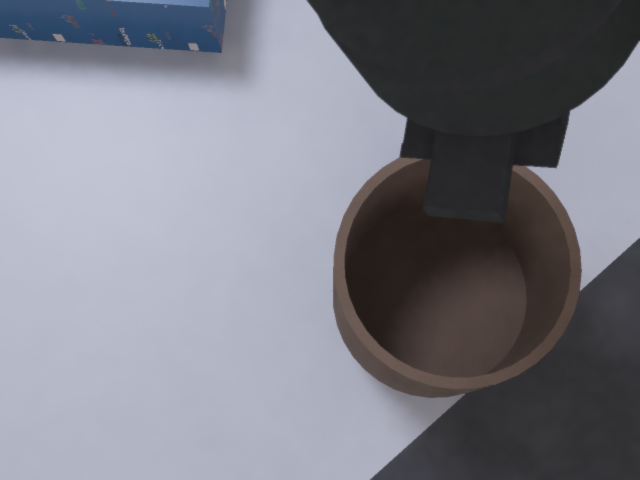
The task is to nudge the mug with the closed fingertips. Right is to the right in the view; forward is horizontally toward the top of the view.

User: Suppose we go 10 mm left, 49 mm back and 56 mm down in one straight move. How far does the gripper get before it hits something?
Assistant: All the way
